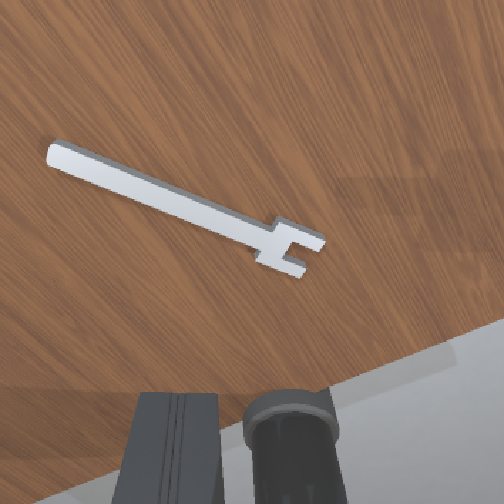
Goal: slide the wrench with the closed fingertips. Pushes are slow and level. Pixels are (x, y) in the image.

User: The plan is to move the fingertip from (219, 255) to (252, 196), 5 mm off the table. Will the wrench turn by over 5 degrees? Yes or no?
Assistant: Yes
